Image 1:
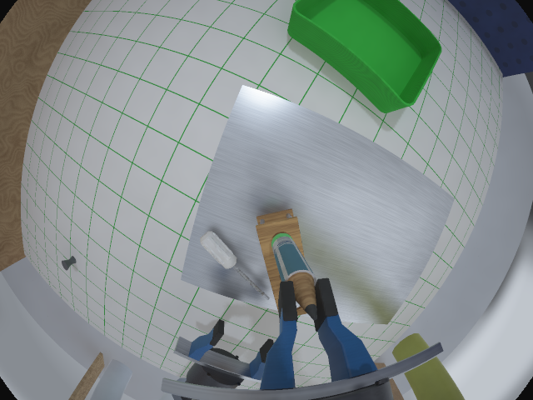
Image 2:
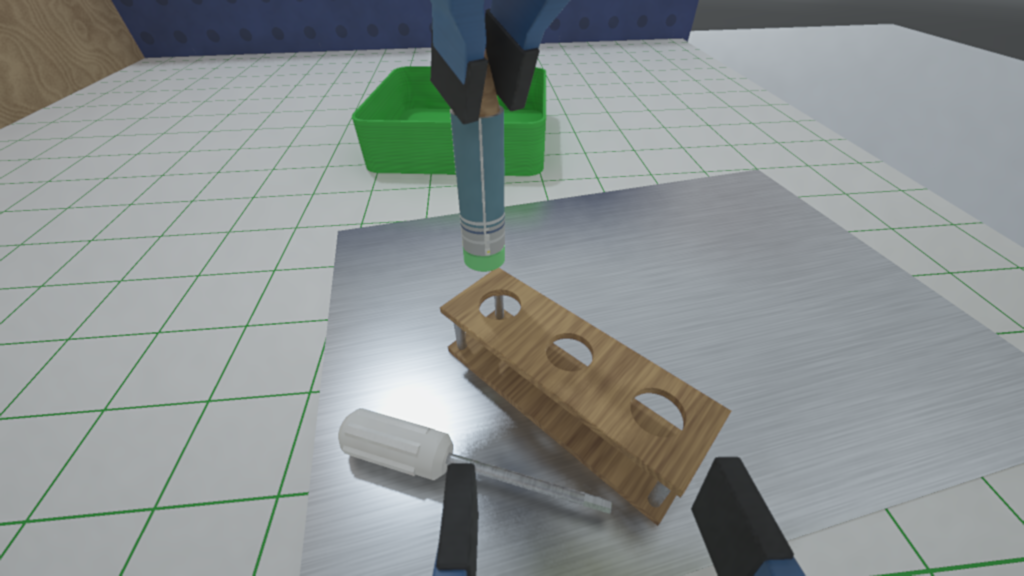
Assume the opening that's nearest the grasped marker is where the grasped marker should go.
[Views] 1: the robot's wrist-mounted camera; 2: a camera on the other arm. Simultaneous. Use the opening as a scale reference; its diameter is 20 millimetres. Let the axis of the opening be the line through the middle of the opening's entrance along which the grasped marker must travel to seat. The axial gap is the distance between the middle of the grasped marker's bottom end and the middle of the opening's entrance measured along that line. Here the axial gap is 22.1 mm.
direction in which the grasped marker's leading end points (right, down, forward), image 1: [-0.08, -0.15, 0.99]
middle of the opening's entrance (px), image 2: x=499, y=304
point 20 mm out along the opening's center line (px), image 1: x=283, y=250
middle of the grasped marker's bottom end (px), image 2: x=484, y=260
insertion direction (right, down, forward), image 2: [0.01, 0.72, 0.70]
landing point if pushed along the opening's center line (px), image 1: x=279, y=233
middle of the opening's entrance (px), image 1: x=281, y=241
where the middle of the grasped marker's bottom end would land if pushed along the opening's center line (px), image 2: x=487, y=295
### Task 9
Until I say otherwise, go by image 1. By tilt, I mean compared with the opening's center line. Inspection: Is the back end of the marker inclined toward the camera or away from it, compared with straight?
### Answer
The back end is inclined 2° toward the camera.
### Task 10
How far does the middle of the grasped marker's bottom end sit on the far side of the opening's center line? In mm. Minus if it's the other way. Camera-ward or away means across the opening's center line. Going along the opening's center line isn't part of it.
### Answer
-8
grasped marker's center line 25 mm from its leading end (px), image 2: x=482, y=210
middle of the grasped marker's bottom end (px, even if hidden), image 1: x=282, y=243
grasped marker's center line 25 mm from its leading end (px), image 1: x=287, y=255
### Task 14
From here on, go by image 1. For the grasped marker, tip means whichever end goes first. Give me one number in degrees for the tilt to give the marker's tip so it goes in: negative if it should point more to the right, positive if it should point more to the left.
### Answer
-3°
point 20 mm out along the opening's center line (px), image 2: x=498, y=272
